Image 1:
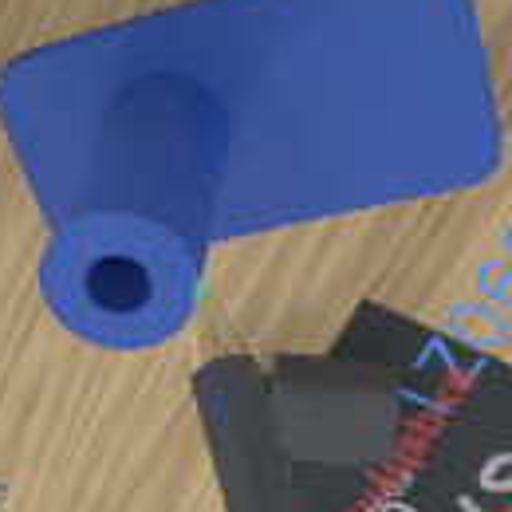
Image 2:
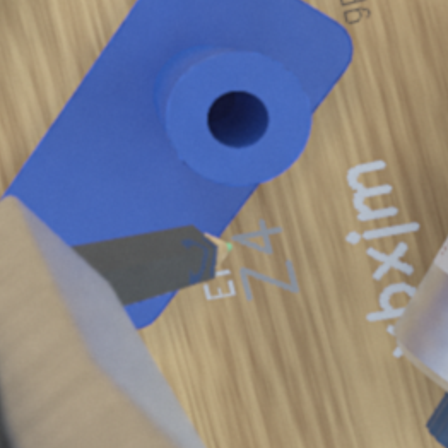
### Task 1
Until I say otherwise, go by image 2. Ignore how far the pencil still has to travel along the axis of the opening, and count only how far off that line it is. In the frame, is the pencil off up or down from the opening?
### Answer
down

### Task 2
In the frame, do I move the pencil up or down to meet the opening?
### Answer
up

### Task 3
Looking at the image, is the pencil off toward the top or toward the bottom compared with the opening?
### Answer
It's off toward the bottom of the image.

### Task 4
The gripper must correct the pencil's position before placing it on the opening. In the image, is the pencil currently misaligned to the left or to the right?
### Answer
To the left

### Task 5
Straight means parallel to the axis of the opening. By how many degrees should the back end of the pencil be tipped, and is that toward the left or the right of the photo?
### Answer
29°, toward the right.

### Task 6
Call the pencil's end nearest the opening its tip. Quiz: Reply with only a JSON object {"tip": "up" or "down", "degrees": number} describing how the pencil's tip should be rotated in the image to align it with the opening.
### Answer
{"tip": "up", "degrees": 5}

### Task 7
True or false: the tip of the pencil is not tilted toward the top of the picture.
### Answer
True
